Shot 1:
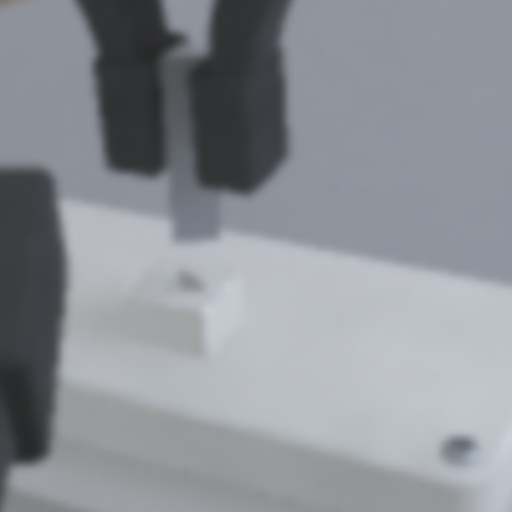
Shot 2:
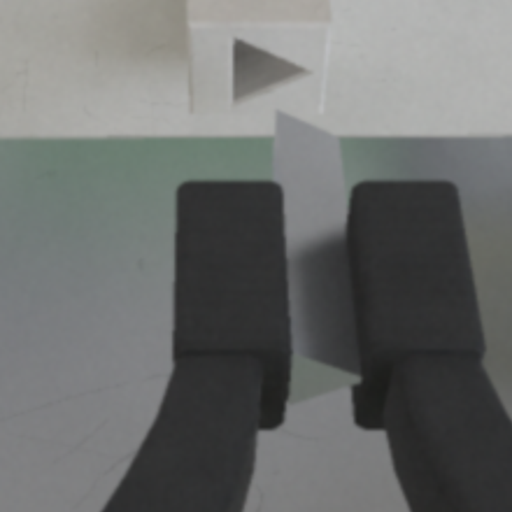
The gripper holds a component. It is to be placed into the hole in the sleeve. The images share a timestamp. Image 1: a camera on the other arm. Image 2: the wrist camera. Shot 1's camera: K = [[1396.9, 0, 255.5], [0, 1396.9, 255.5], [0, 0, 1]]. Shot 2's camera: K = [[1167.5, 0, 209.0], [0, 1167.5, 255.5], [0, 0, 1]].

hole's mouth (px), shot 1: [181, 282]
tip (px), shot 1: [196, 235]
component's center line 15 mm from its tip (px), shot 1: [191, 146]
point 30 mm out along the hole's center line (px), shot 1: [164, 110]
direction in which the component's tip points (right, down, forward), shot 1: [0.03, 0.88, 0.47]
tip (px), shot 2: [295, 137]
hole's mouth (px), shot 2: [257, 72]
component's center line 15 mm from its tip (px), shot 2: [305, 247]
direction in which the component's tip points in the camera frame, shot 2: [-0.01, -0.75, 0.67]
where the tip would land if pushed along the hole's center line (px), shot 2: [291, 73]
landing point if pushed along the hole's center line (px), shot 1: [201, 287]
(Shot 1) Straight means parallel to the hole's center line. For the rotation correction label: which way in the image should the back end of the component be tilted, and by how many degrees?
Left, 2.1°
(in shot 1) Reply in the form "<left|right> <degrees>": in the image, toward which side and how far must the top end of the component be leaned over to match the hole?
left 2.1
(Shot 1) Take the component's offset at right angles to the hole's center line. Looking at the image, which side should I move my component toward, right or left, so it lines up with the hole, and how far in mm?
Left, 3.0 mm
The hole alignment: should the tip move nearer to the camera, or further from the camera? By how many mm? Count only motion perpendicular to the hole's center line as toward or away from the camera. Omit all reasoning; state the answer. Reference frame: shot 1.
2.0 mm further
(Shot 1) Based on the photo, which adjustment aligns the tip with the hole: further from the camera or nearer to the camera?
further
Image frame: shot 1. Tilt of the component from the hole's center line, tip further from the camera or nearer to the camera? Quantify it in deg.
2.5° nearer
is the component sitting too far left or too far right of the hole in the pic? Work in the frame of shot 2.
too far right
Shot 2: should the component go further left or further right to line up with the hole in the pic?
further left
